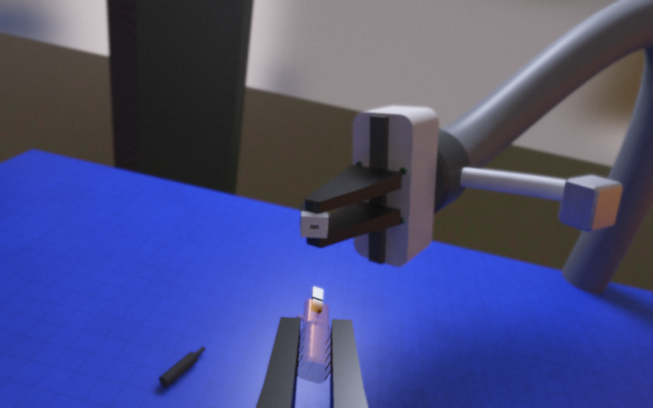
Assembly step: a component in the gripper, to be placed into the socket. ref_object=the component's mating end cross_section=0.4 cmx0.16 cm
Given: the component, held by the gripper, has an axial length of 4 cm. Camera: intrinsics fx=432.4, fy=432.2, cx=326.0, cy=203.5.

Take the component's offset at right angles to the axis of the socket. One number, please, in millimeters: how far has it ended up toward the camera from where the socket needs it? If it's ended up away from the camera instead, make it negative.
-6.9 mm
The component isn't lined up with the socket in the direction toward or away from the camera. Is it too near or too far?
Too far
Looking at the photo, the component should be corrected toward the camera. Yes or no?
Yes
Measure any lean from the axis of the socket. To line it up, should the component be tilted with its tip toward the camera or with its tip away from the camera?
Tilt it 15° with its tip away from the camera.
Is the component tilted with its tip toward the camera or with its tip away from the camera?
It's tilted 15° with its tip toward the camera.
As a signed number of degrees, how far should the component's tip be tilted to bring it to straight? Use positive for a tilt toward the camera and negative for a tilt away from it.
-15°
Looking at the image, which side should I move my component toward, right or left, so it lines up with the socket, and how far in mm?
Right, 2.1 mm
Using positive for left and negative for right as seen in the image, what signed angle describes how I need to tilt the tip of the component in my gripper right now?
6°
